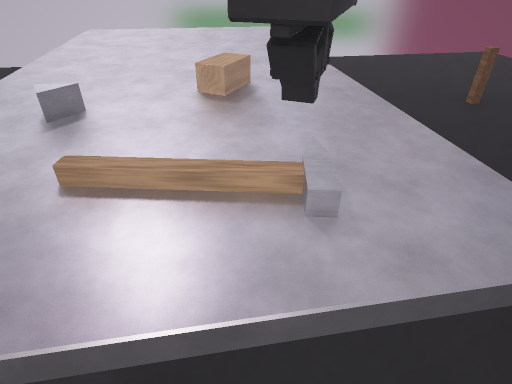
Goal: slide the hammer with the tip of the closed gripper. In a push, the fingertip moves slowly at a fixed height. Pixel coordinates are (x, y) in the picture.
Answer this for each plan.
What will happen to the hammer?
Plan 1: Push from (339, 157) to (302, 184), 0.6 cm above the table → It slides along with almost no turn.
